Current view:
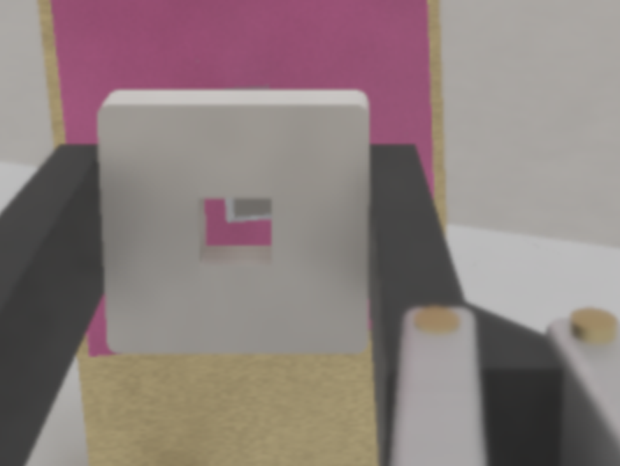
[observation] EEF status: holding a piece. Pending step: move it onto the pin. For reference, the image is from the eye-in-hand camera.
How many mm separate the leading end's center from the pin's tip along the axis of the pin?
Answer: 11.1 mm
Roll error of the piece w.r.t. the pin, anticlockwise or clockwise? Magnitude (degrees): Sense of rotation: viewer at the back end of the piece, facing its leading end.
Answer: 3° clockwise
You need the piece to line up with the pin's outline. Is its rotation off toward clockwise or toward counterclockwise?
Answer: It's off toward clockwise.
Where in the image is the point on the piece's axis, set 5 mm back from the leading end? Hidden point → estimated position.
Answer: (236, 225)
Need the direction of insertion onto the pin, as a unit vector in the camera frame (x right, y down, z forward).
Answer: [-0.09, -0.21, 0.97]
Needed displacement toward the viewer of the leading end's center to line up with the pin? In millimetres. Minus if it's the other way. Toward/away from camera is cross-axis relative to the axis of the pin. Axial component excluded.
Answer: -2.1
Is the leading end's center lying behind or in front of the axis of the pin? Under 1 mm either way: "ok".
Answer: in front
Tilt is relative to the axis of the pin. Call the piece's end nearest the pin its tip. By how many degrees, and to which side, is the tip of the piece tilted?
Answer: 5° to the right
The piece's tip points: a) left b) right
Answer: b
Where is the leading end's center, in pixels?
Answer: (239, 212)
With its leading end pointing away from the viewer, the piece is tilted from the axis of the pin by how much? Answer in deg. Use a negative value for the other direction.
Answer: 1
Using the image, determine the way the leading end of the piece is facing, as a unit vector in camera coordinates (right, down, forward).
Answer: [0.00, -0.20, 0.98]
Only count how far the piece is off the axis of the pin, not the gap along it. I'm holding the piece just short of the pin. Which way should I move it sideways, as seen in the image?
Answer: Right.
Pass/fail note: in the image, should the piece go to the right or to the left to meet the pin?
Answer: To the right
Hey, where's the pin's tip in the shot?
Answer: (253, 197)
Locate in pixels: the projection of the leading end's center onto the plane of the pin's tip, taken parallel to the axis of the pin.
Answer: (239, 186)
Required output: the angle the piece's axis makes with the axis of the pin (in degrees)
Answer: 5
